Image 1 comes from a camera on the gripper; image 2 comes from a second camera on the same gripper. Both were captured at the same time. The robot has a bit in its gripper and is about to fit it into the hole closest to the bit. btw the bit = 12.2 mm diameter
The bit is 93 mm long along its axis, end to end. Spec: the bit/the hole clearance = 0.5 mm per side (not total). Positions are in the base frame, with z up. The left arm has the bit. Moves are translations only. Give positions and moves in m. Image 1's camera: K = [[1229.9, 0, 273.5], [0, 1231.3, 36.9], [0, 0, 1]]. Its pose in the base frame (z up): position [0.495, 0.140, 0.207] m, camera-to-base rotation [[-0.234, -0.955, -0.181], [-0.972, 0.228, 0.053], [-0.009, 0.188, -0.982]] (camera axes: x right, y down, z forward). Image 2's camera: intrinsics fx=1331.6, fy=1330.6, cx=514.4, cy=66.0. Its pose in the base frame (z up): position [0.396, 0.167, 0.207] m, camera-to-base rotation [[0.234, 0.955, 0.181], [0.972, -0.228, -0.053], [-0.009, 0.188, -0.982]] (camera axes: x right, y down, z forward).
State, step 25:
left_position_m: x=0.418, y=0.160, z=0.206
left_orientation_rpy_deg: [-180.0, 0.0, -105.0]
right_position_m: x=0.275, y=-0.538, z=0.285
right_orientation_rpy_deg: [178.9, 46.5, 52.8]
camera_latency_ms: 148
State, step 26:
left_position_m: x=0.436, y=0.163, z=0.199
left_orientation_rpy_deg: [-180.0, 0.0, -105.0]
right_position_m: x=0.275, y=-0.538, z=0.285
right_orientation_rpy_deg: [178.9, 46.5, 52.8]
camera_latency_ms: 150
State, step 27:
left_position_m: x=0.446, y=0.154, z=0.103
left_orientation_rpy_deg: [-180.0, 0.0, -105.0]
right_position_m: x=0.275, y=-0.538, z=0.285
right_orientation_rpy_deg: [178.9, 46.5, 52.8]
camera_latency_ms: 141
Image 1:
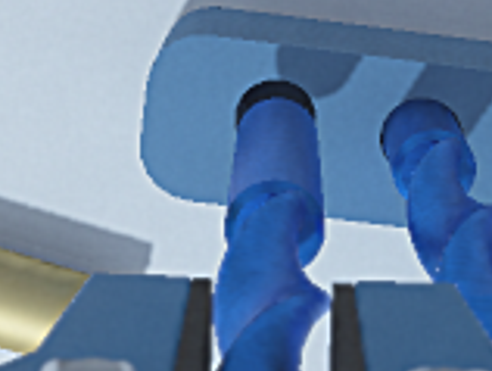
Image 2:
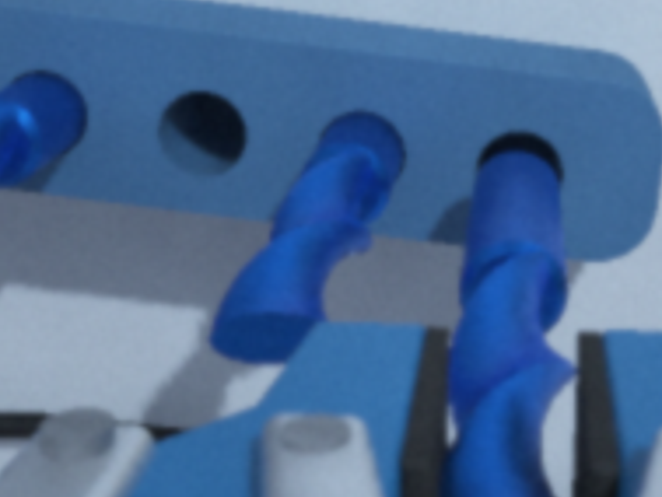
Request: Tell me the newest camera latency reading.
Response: 141 ms

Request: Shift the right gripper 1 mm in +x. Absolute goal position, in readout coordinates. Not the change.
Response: x=0.276, y=-0.538, z=0.285

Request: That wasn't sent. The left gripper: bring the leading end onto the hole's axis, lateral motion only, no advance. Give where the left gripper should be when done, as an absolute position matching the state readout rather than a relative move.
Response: x=0.446, y=0.154, z=0.103
